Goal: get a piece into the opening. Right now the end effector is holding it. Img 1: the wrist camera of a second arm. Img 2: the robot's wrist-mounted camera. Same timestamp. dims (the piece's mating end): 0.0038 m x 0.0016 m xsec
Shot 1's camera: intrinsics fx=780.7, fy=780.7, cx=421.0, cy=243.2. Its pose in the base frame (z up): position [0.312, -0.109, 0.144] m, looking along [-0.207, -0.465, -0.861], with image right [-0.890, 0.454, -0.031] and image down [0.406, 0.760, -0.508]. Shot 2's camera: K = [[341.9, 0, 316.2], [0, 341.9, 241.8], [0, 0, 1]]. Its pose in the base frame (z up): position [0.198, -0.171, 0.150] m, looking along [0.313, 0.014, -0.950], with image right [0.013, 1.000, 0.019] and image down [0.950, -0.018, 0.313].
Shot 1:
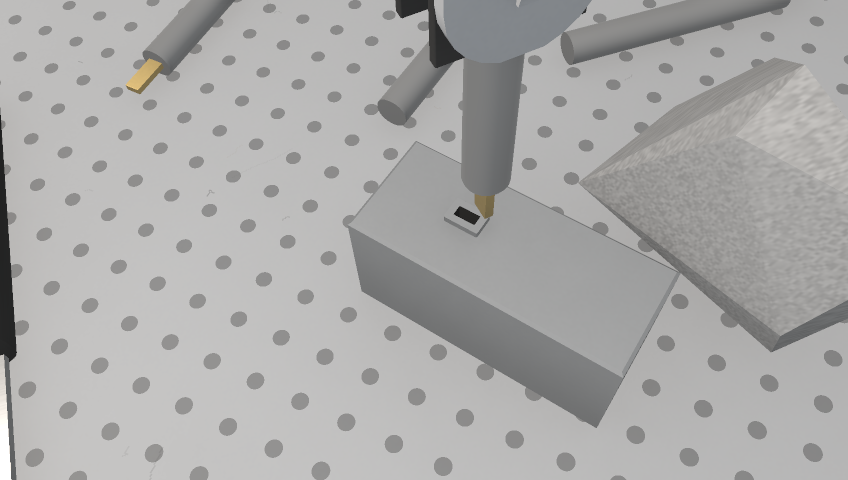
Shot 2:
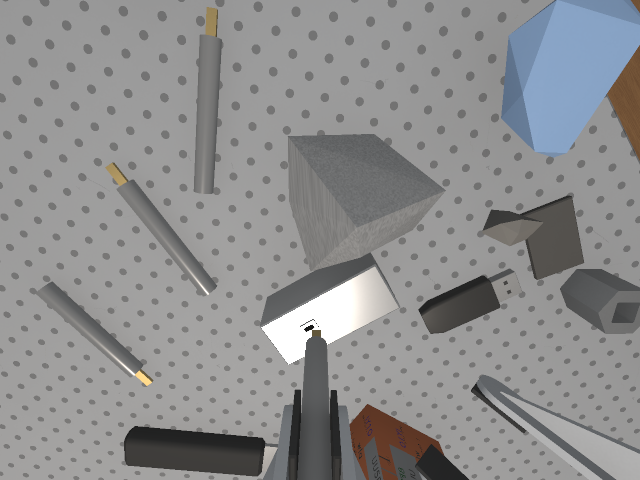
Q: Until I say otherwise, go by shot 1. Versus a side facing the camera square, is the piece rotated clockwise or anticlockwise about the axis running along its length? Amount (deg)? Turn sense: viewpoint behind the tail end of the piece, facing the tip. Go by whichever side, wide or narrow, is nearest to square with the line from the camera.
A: anticlockwise, 31°
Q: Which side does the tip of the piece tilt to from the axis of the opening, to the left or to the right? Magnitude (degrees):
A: 0°
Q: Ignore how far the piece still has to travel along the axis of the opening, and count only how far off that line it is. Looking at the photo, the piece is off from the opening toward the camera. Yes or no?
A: Yes
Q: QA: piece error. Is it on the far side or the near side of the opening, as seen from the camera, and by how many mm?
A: Near side, 1.7 mm
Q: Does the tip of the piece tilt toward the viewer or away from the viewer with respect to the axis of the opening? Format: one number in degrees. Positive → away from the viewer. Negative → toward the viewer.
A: -2
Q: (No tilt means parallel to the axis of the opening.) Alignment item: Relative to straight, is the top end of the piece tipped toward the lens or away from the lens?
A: The top end is tipped 2° away from the lens.
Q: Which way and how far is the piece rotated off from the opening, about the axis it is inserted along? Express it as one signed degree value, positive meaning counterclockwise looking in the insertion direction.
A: -31°
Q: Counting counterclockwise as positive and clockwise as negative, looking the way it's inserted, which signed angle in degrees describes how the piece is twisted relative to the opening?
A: -31°
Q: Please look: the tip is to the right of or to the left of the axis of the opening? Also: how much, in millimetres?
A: right, 2.8 mm
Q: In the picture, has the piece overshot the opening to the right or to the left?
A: It has overshot to the right.
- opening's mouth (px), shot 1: (466, 215)
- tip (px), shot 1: (483, 209)
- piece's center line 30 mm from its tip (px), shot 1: (491, 85)
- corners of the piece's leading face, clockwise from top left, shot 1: (474, 203), (482, 199), (493, 216), (484, 219)
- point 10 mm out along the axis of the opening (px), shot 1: (468, 182)
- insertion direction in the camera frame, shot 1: [0.03, 0.51, 0.86]
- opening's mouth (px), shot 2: (309, 328)
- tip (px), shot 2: (316, 331)
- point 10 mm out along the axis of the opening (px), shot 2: (309, 342)
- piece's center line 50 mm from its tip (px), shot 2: (315, 438)
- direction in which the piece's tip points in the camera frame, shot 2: [0.01, -0.30, 0.95]
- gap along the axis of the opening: 4.7 mm
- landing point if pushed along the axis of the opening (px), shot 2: (316, 324)
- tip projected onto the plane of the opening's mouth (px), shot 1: (482, 224)
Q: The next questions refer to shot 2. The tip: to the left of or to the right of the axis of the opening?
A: right
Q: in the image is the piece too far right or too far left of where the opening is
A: too far right
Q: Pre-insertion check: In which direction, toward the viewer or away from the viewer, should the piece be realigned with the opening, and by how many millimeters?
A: Away from the viewer, 1.5 mm
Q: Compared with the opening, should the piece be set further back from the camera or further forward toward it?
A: Further back
